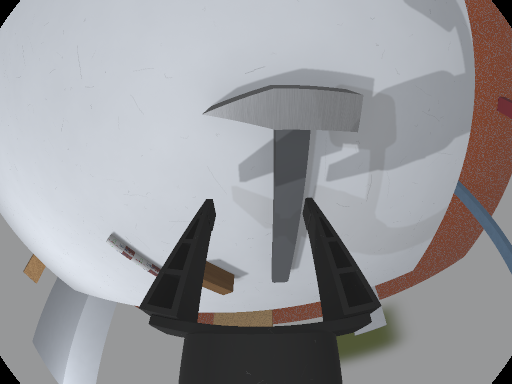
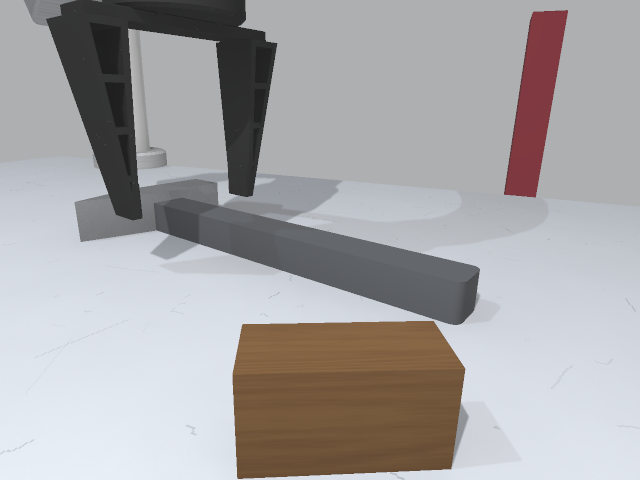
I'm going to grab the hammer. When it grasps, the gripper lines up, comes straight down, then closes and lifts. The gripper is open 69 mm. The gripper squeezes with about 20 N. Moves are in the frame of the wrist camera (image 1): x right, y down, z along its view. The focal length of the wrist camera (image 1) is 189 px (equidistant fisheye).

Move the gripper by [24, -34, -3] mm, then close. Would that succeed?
Yes.

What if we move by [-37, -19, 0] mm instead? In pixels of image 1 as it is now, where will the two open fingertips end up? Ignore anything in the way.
[171, 183] and [255, 181]

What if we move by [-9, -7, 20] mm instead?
[209, 197] and [288, 196]

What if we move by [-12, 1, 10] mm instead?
[203, 206] and [285, 206]

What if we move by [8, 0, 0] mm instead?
[224, 207] and [313, 205]

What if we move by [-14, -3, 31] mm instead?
[207, 200] and [281, 200]

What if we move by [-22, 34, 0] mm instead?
[189, 247] and [274, 248]

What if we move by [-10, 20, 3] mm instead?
[204, 230] and [290, 230]
